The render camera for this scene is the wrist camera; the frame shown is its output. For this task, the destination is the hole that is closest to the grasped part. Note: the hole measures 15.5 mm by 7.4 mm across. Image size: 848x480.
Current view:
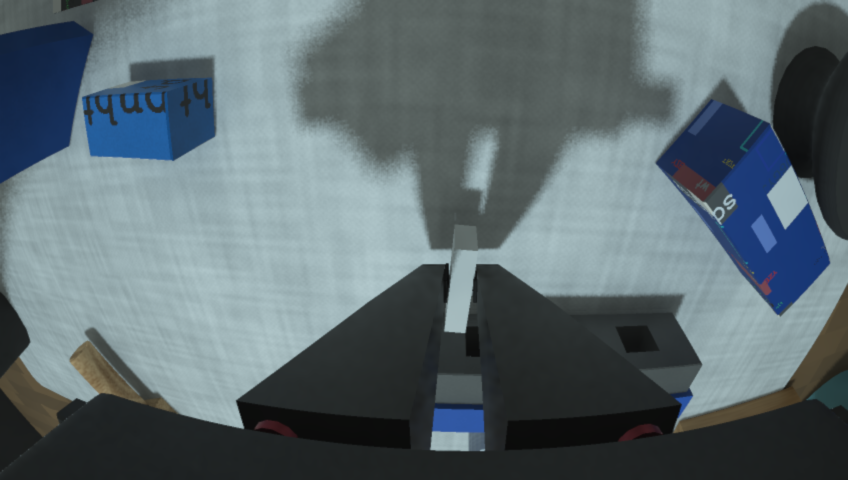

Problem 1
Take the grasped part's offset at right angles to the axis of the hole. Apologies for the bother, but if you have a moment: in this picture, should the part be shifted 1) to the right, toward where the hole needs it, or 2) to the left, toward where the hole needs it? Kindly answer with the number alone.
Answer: 1
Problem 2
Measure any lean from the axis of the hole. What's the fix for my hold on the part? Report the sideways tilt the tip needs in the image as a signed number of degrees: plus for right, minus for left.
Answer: 3.6°
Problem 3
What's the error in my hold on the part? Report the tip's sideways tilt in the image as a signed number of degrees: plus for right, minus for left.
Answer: -3.6°
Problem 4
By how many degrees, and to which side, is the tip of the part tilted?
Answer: 3.6° to the left
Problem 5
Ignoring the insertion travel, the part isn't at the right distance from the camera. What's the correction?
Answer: Move it farther from the camera.
